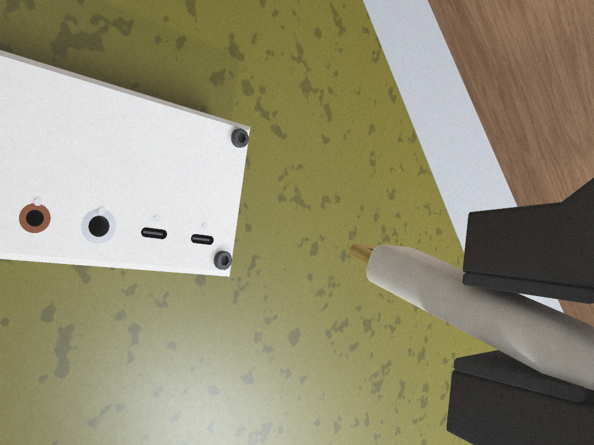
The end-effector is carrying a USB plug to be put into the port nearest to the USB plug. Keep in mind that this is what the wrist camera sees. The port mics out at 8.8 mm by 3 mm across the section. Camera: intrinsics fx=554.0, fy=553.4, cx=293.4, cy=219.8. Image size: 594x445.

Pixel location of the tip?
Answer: x=363, y=250
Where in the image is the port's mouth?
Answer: x=154, y=233
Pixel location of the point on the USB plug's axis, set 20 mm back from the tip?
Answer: x=448, y=291
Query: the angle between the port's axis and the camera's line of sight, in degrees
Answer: 28
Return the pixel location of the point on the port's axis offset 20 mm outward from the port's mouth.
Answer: x=188, y=238
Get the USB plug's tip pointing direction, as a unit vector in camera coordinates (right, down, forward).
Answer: [-0.59, -0.29, 0.76]
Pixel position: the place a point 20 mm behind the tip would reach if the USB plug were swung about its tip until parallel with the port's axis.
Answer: x=457, y=262
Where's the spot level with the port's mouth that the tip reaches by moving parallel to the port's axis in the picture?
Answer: x=150, y=224
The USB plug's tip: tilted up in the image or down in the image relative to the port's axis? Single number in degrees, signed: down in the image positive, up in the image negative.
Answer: -14
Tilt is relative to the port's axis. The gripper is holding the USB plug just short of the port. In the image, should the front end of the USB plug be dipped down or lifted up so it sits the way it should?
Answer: down
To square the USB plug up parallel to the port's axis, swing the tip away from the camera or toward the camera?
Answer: toward
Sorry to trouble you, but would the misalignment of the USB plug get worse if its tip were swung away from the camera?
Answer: Yes
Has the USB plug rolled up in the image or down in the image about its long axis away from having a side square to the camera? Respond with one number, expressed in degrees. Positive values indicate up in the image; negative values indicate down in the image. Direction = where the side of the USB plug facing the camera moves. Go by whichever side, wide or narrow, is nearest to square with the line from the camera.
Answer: -13
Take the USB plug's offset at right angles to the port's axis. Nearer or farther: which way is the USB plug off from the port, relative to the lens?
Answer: Nearer
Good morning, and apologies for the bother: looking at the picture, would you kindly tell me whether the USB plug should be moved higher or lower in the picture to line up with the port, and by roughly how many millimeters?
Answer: Lower, by 2 mm
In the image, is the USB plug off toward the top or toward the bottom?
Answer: Top
